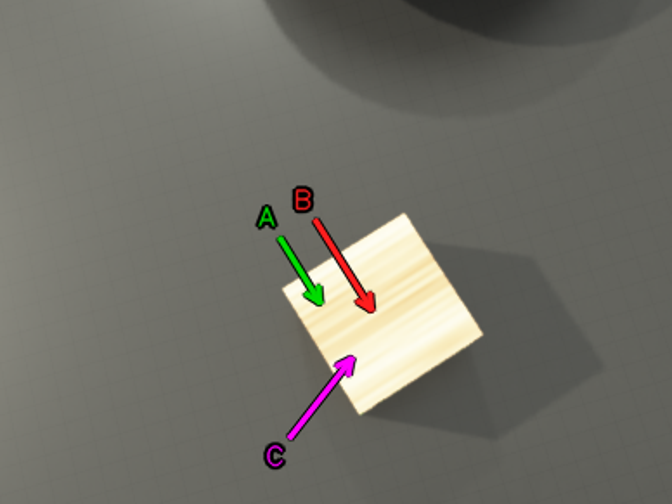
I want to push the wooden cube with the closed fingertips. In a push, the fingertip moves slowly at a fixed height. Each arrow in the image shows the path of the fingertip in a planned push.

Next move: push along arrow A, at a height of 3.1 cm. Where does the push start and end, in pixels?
From [280, 238] to [319, 302]

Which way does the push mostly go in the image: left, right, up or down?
down

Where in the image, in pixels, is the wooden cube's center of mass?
[381, 318]

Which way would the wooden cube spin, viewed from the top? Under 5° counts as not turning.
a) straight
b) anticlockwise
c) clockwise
b
